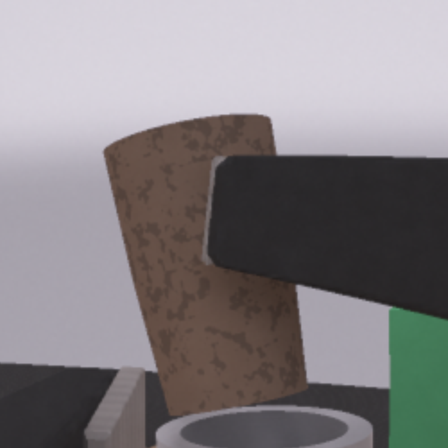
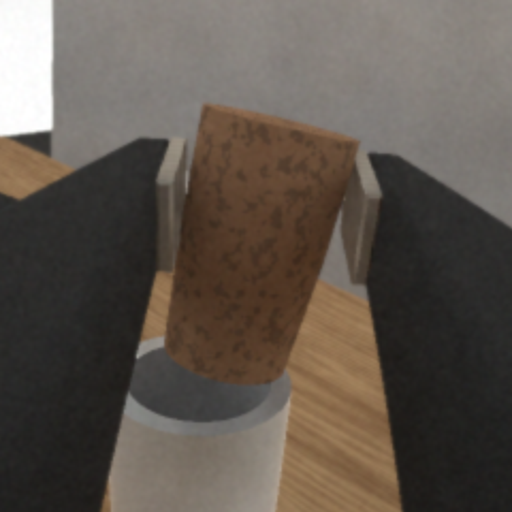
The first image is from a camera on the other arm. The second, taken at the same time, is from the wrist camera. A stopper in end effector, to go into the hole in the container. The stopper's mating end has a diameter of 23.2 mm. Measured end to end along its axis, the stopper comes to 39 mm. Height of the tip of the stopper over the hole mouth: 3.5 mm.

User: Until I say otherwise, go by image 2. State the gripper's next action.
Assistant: Swing the stopper's top 10 degrees left and 6 degrees towards the camera, pivoting on its leading end. Move the stopper 4.1 mm left and 2.3 mm towards the camera. Then push it straight in.
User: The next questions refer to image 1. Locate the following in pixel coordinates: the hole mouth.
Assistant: (264, 428)
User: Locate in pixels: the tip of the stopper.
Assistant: (238, 400)
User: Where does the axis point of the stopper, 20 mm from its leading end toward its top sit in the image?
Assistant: (212, 264)
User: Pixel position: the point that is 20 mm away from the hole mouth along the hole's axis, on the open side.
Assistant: (260, 288)
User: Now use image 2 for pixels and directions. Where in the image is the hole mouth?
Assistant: (198, 378)
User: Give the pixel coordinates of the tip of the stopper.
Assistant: (224, 354)
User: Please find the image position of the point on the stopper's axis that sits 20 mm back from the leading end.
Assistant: (253, 240)
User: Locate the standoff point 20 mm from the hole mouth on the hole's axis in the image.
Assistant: (202, 268)
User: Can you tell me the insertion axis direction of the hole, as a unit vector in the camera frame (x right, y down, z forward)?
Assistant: [-0.05, 0.95, 0.32]
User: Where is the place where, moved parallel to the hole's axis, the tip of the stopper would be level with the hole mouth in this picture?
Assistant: (223, 372)
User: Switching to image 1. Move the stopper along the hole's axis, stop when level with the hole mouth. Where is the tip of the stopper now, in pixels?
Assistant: (239, 424)
